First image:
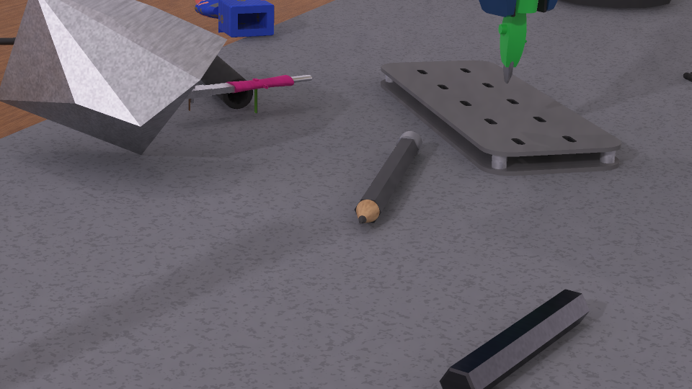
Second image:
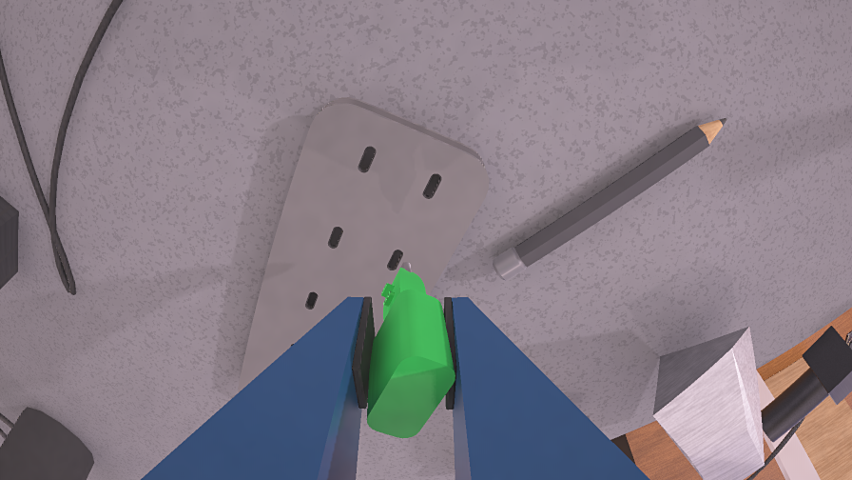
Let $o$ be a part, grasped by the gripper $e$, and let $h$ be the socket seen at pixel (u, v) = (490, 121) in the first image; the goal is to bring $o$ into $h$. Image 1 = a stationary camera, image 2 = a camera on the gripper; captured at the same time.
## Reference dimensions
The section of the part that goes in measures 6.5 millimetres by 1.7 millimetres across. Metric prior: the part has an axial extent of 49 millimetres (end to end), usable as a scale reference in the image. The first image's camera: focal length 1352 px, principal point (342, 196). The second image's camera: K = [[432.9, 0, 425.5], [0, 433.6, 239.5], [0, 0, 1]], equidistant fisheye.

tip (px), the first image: (506, 82)
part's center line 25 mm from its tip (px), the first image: (516, 13)
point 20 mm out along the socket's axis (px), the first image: (494, 66)
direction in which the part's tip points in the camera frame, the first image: [-0.08, 0.88, 0.47]
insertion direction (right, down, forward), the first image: [-0.03, 0.95, 0.31]
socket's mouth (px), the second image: (395, 260)
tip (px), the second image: (402, 266)
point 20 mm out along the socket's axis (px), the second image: (390, 303)
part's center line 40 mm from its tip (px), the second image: (407, 366)
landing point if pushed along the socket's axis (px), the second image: (405, 233)
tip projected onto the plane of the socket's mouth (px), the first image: (502, 128)

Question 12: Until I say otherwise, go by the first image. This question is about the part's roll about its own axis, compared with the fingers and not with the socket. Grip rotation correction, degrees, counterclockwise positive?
+27°

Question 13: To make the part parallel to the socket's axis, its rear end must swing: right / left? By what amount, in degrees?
left, 4 degrees

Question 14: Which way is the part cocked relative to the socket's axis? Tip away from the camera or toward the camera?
away

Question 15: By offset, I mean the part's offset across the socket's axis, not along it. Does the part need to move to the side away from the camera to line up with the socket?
Yes

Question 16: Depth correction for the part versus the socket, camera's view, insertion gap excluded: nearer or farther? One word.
farther

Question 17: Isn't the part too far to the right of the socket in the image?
Yes

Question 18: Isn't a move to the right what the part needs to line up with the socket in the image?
No

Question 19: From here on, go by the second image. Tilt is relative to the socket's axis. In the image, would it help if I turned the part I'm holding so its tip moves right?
Yes

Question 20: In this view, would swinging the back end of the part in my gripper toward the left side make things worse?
No
